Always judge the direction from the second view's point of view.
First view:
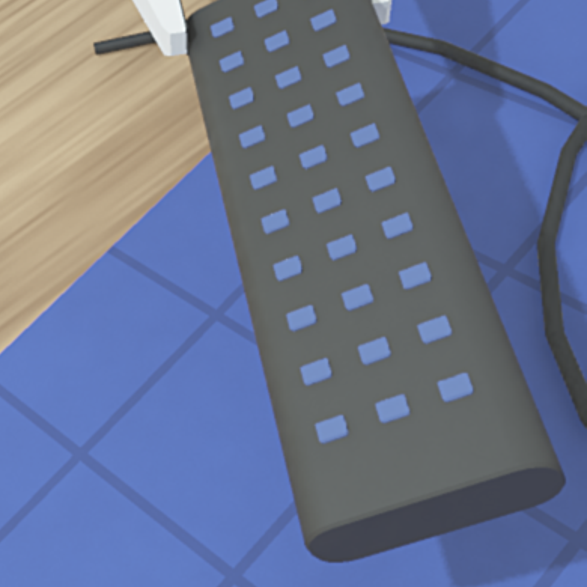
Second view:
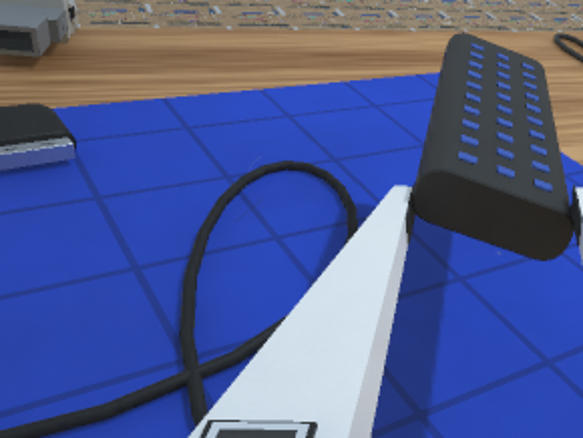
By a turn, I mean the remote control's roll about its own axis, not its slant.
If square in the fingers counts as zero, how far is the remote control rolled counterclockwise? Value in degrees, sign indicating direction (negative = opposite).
-21
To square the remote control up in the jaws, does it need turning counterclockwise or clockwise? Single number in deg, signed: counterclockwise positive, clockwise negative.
21
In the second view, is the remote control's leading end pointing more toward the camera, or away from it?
away
